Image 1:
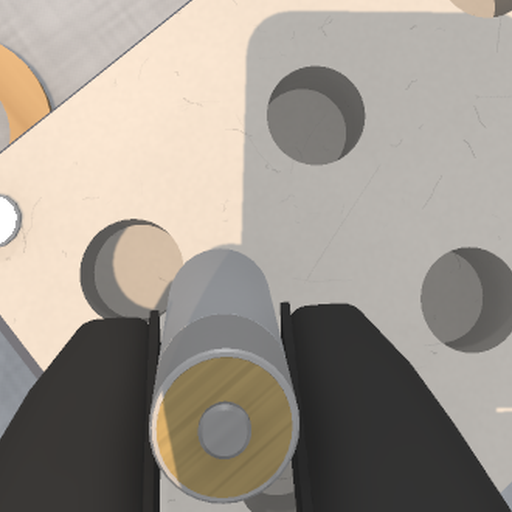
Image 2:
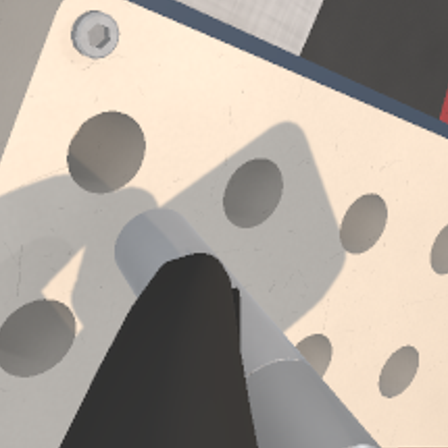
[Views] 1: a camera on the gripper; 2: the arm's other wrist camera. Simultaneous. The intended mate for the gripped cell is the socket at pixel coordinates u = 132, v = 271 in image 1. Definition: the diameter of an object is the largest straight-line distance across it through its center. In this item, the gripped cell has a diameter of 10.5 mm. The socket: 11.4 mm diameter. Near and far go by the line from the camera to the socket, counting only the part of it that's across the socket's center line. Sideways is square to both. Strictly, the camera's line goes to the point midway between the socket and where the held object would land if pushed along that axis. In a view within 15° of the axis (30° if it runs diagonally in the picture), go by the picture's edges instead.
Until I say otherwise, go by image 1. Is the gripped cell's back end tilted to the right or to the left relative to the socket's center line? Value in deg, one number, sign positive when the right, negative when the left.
0
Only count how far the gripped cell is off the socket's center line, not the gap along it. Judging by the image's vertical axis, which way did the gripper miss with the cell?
Down
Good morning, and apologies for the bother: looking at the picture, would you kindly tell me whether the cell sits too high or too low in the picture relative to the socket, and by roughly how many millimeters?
Too low, by 2.7 mm
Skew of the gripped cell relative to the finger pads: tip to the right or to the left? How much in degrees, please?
0°
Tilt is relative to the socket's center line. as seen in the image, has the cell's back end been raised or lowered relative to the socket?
it's been lowered.
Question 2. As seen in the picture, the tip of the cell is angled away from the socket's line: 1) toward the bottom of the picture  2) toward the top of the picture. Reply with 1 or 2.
2
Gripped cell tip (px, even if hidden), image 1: (219, 299)
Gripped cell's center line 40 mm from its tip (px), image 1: (223, 410)
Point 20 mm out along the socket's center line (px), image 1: (121, 272)
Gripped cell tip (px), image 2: (152, 243)
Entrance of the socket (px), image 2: (107, 152)
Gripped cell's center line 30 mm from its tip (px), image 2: (261, 392)
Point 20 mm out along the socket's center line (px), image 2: (186, 204)
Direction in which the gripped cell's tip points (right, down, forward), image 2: [-0.43, -0.35, 0.83]
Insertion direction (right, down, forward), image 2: [-0.57, -0.26, 0.78]
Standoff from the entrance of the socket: 9.3 mm
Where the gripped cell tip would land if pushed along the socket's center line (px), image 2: (119, 218)
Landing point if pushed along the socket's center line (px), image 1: (218, 297)
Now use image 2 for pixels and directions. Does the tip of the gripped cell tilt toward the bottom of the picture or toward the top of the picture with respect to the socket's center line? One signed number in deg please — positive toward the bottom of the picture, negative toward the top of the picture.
-9
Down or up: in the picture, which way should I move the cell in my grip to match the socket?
up
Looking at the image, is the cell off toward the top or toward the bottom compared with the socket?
It's off toward the bottom of the image.
